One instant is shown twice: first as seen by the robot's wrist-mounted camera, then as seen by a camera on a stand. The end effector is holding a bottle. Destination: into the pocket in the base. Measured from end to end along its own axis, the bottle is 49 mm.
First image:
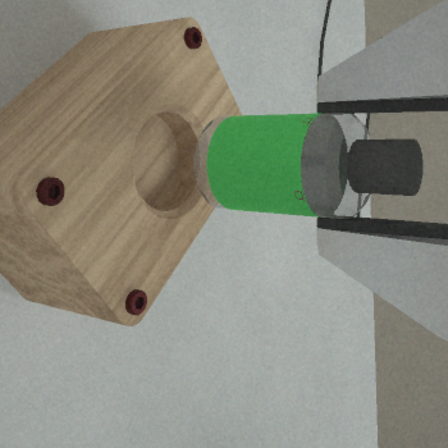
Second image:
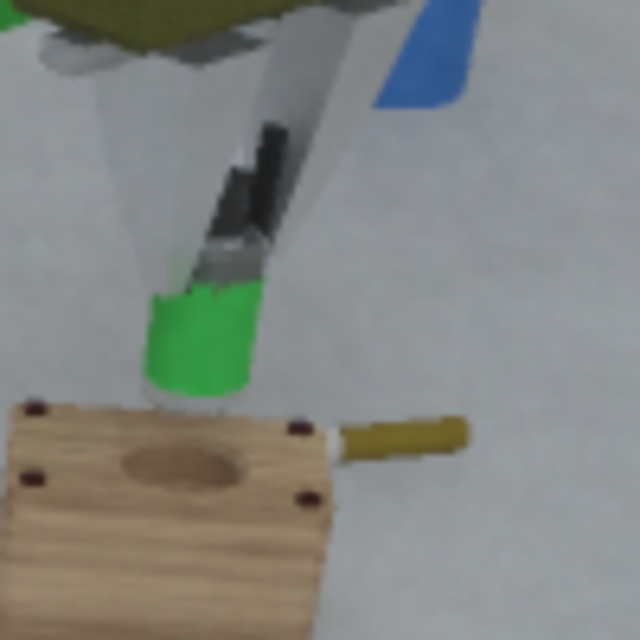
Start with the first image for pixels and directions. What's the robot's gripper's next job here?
It's lined up and straight, so push it straight in.
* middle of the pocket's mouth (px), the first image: (174,161)
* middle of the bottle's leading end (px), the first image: (217,162)
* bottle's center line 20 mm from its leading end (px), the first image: (287,164)
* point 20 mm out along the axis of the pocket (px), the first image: (236,163)
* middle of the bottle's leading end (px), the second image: (191,399)
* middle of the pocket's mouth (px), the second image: (181,461)
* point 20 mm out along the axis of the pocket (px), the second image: (194,375)
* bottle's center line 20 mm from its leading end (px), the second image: (204,310)
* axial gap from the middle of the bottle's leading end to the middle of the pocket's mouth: 14.4 mm
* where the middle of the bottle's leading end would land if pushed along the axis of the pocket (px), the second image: (182,461)
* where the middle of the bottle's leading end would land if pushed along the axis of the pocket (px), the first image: (174,161)
